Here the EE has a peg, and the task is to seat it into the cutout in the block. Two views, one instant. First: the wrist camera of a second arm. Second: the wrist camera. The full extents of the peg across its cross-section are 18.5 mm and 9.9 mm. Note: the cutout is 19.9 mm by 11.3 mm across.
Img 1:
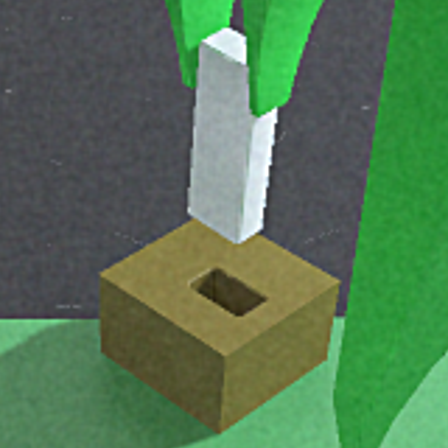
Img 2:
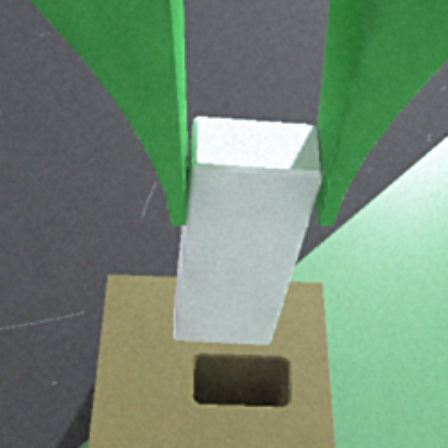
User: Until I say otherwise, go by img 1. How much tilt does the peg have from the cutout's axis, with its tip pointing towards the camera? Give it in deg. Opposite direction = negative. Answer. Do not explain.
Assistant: -4
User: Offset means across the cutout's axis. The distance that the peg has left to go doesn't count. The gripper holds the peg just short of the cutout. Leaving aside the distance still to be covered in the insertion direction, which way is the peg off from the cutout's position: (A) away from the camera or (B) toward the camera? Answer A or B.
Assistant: A
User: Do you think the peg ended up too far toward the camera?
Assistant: No
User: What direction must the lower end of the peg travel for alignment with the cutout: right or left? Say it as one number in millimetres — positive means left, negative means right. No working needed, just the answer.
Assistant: -2
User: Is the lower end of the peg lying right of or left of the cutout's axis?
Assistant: left
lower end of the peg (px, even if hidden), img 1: x=224, y=222
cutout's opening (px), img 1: x=226, y=291
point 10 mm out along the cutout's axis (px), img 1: x=229, y=260
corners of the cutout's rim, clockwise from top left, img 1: x=186, y=283, x=214, y=266, x=267, y=298, x=239, y=316
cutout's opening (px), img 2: x=241, y=380
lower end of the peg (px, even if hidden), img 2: x=222, y=321
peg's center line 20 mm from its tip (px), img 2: x=234, y=262
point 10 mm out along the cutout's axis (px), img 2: x=244, y=356
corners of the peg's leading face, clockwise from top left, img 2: x=177, y=300, x=265, y=305, x=267, y=343, x=176, y=339
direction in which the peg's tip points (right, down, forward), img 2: [-0.10, 0.55, 0.83]
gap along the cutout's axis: 19 mm
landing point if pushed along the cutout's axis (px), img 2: x=217, y=369
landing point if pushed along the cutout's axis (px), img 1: x=219, y=279
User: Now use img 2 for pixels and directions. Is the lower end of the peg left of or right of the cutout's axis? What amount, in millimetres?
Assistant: 5 mm left
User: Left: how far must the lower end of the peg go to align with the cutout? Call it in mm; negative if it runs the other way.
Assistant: -5
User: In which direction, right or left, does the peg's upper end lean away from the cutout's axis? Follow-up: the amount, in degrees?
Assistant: 3° right
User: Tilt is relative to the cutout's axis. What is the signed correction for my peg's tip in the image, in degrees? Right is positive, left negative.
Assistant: 3°
